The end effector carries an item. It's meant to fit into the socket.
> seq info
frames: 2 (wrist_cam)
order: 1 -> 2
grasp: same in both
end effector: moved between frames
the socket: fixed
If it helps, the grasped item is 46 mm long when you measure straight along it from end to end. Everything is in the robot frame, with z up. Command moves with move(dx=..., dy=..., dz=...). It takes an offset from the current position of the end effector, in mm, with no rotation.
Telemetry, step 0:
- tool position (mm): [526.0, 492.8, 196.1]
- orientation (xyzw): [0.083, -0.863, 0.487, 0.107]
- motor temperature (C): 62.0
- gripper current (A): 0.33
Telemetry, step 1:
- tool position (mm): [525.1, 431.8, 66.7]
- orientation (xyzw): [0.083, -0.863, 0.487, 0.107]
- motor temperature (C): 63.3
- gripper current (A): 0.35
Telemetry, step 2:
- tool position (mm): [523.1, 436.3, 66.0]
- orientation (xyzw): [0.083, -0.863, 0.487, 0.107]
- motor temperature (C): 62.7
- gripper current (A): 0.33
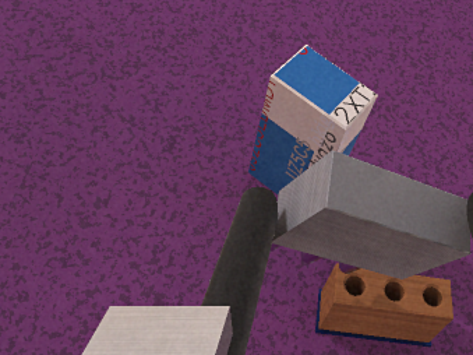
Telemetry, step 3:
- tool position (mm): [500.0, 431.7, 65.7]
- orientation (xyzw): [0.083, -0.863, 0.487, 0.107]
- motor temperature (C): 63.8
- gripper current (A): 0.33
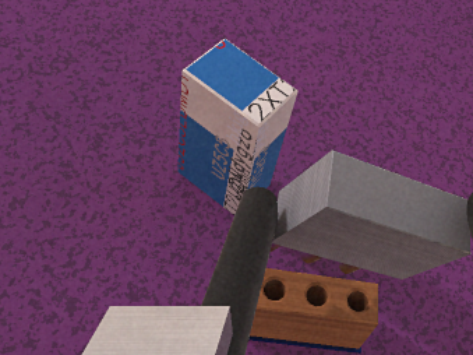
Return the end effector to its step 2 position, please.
move(dx=23.1, dy=4.6, dz=0.3)
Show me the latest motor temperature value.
63.8 C
